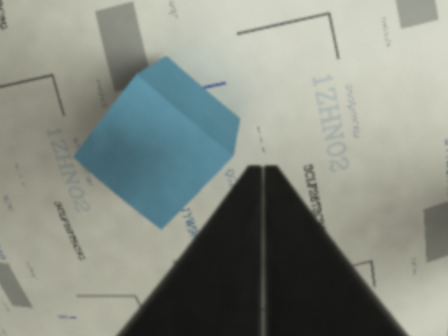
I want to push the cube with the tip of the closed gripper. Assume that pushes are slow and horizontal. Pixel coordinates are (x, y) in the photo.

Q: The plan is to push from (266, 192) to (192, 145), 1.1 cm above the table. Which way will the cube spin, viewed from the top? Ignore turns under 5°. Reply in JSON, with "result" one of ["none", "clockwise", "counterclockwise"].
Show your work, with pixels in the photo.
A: In the photo, it goes mostly left.
The center of mass is at (162, 137). Projected to the push's height, it's at (170, 127).
The push's line passes through the center of mass.
Pushing left, through the center of mass, slides it with almost no turn.
Answer: {"result": "none"}
